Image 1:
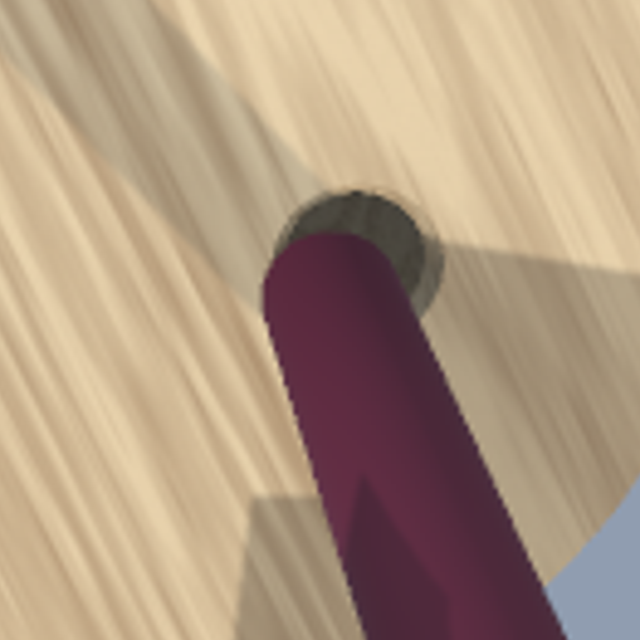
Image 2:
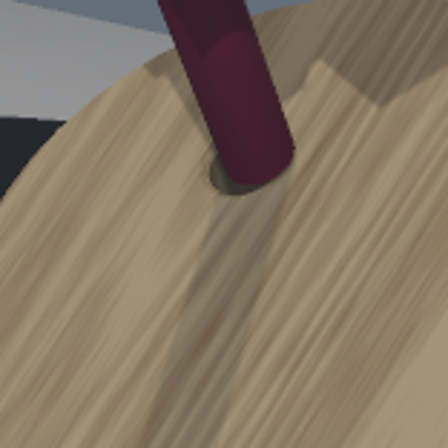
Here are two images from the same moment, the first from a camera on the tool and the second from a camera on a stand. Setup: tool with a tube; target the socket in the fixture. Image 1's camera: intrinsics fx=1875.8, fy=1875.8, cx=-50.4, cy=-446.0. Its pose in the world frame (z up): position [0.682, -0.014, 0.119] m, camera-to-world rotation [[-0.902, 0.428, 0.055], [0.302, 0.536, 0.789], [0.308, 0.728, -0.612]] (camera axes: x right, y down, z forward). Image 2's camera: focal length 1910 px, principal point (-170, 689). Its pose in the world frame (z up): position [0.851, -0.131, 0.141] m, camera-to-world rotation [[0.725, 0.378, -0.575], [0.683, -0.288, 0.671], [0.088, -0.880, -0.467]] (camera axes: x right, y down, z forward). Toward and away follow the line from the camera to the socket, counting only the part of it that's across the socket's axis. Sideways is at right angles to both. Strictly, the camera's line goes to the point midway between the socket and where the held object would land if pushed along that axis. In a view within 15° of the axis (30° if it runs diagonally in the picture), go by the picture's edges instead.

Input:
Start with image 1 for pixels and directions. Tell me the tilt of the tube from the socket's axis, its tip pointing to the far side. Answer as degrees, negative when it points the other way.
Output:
0

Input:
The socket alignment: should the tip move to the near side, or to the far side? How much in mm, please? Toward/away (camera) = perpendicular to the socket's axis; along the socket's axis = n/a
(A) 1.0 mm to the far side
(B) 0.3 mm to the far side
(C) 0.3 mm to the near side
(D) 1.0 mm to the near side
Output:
D

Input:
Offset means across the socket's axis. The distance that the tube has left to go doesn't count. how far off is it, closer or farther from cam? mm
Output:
farther, 1.0 mm

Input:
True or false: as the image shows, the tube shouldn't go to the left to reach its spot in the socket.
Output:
True
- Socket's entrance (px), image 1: (357, 265)
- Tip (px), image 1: (330, 297)
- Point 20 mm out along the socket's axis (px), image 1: (417, 403)
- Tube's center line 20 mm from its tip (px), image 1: (386, 440)
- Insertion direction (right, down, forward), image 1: [0.00, -0.14, 0.99]
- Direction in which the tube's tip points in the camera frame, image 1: [0.00, -0.14, 0.99]
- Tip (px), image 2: (259, 155)
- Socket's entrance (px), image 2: (242, 160)
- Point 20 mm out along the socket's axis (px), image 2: (210, 79)
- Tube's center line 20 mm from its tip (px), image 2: (228, 73)
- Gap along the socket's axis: 1.4 mm
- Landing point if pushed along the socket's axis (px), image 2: (261, 161)
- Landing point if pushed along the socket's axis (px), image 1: (327, 288)
